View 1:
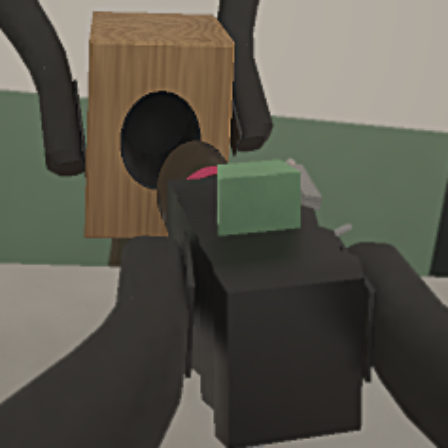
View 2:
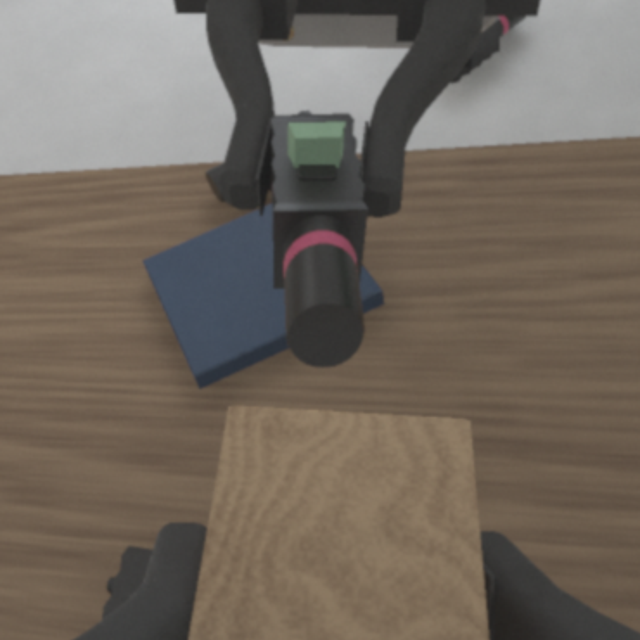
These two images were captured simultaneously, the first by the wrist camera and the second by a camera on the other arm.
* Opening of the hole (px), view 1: [160, 141]
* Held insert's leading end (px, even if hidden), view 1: [193, 189]
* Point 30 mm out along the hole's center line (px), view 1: [172, 204]
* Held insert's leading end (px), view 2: [325, 337]
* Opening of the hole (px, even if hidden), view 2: [342, 491]
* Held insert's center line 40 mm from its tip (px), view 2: [312, 173]
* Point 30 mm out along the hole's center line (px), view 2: [350, 317]
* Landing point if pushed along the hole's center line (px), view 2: [314, 487]
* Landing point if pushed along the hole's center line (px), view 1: [180, 138]
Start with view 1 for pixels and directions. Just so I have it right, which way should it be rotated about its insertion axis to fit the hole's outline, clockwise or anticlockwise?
Clockwise
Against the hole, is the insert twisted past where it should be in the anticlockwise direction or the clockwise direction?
anticlockwise
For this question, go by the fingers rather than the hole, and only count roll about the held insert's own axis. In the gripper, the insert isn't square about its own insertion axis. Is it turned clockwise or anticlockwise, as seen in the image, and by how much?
anticlockwise, 3°
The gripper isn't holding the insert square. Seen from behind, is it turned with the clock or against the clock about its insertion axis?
It's turned against the clock.
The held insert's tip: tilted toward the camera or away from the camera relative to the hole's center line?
Toward
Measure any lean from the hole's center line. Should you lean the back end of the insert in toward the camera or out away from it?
toward
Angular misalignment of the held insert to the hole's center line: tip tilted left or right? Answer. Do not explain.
Left
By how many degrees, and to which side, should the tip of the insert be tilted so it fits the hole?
7° to the right
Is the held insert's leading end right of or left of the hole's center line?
Right
